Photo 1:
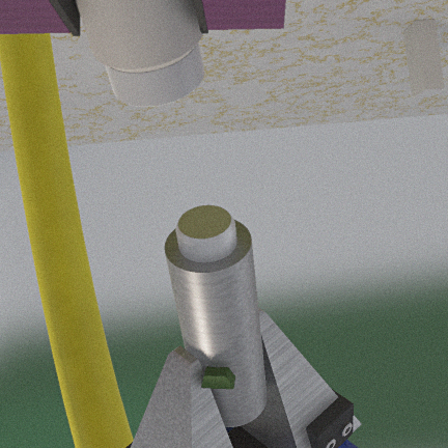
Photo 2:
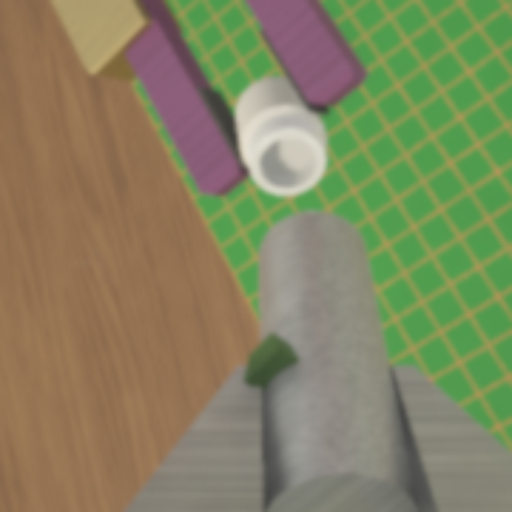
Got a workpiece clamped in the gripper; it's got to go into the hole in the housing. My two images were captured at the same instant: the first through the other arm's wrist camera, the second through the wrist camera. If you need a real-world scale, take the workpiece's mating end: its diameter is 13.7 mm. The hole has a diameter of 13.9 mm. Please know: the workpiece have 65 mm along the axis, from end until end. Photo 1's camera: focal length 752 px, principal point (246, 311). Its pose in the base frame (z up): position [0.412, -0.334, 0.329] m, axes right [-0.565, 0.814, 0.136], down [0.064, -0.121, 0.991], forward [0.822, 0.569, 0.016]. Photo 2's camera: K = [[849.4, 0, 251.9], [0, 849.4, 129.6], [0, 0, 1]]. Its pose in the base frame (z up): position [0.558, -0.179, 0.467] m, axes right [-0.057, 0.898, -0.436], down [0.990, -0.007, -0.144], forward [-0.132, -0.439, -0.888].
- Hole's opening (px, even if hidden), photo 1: (159, 80)
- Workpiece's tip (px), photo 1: (204, 221)
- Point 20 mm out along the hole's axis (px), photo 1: (180, 162)
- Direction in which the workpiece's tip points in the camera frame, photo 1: [-0.08, -0.70, -0.71]
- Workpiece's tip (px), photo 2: (310, 236)
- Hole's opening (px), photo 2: (288, 163)
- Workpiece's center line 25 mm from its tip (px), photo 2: (319, 321)
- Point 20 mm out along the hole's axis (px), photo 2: (300, 210)
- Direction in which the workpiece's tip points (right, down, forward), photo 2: [0.00, -0.47, 0.88]
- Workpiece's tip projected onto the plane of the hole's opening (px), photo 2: (288, 149)
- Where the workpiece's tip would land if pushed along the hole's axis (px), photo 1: (171, 86)

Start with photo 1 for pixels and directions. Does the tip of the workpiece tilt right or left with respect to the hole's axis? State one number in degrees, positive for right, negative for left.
4

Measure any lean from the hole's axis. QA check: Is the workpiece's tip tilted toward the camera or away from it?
The tip is tilted 3° away from the camera.

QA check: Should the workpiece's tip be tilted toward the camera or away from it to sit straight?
The tip should be tilted 3° toward the camera.

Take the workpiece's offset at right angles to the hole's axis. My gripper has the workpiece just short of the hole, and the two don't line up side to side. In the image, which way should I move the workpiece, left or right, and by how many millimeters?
Left, 2 mm

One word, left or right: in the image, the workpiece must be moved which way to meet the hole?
left

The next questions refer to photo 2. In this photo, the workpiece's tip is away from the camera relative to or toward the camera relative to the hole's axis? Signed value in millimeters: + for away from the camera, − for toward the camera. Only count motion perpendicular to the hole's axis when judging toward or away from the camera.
-4

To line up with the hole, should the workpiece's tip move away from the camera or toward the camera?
Away
